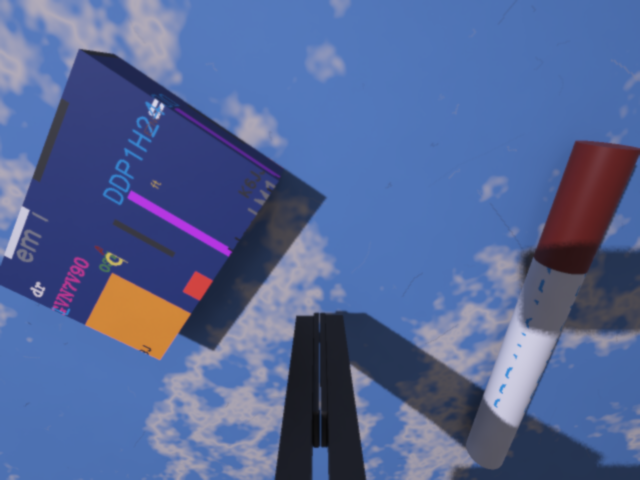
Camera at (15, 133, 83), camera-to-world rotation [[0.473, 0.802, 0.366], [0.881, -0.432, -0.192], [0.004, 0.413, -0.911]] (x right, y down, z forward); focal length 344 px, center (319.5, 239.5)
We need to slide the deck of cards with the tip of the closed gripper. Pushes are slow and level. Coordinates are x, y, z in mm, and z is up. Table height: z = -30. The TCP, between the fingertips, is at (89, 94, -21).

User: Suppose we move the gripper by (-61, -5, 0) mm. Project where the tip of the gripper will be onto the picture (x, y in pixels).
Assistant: (214, 198)

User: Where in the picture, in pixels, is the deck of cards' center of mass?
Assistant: (140, 225)

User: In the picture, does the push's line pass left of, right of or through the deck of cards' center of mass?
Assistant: Right of it

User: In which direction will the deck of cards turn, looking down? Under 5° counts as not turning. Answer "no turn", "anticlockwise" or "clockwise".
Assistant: anticlockwise

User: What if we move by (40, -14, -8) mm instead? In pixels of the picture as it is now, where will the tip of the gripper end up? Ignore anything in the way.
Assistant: (333, 391)
